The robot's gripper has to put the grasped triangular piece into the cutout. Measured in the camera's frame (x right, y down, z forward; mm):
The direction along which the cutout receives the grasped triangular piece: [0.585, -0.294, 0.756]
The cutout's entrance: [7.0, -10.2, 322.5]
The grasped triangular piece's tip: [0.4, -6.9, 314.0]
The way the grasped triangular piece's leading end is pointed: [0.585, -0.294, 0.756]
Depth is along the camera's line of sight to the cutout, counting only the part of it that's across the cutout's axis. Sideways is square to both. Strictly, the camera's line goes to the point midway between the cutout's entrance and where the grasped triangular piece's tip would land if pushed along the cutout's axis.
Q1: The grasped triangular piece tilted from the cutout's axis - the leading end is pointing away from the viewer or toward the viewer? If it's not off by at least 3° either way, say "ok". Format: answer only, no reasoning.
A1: ok
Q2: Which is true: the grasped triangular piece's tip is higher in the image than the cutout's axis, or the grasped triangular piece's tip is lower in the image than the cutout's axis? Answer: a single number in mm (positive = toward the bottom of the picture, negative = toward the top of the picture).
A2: 0.0
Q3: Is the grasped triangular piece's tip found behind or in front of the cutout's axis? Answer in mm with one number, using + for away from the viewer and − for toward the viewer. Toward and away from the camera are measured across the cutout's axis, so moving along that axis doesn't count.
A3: 0.0
